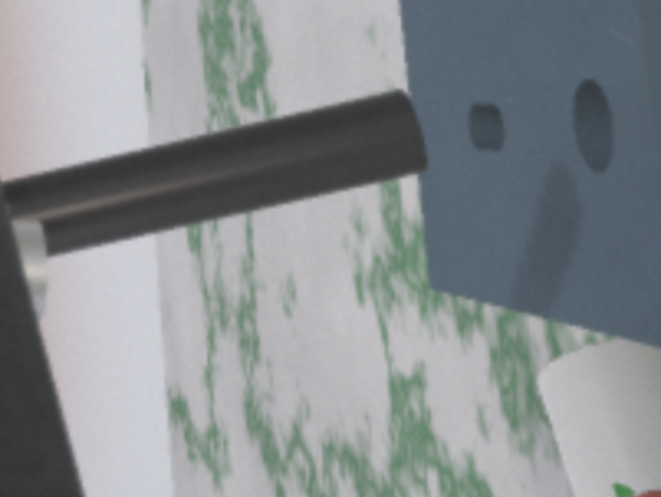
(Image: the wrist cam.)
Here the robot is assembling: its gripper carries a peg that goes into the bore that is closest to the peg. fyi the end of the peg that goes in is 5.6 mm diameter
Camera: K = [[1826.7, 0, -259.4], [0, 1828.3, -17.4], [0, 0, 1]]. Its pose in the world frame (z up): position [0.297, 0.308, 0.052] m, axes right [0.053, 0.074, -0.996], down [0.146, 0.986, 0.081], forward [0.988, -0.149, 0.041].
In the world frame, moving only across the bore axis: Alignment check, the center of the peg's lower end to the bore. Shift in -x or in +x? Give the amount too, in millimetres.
0.5 mm +x
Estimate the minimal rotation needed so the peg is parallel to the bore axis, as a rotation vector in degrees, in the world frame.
[9, -6, 0]
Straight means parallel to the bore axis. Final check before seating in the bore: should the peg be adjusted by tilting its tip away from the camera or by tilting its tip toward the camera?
It should be adjusted by tilting its tip 5.8° away from the camera.
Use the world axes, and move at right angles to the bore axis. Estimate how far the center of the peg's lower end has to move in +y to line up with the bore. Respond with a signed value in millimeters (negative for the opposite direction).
0.6
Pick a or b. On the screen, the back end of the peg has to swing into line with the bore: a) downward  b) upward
b
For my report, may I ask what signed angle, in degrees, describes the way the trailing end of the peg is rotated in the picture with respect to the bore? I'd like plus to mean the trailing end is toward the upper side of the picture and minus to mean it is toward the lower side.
-8.8°
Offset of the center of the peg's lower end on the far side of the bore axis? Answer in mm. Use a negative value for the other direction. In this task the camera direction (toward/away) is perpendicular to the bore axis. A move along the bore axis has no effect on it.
-0.5
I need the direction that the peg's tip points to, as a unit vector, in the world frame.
[-0.11, -0.15, -0.98]
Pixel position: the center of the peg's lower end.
[412, 130]
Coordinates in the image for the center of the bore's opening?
[593, 125]
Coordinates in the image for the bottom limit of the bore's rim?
[599, 173]
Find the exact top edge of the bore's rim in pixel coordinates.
[587, 78]
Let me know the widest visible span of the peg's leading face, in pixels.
87
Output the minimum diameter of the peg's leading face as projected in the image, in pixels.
18
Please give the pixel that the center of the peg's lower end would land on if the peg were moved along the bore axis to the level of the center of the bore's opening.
[594, 116]
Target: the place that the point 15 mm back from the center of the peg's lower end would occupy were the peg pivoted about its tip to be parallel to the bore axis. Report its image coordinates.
[180, 148]
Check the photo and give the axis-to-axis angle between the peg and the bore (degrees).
10.6
